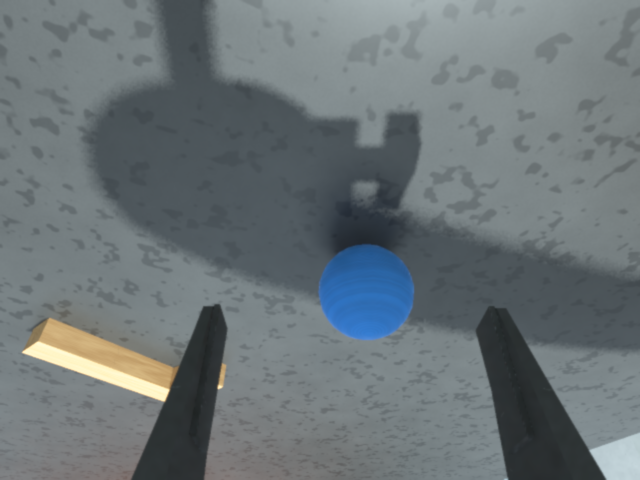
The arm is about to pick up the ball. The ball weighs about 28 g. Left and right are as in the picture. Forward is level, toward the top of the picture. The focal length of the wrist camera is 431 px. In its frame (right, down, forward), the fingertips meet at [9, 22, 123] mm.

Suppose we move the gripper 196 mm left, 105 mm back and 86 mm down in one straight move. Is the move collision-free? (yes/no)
no

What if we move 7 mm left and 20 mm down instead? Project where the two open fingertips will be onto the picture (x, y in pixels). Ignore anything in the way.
[211, 260] and [443, 262]

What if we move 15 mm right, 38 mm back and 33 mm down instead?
[291, 293] and [472, 295]
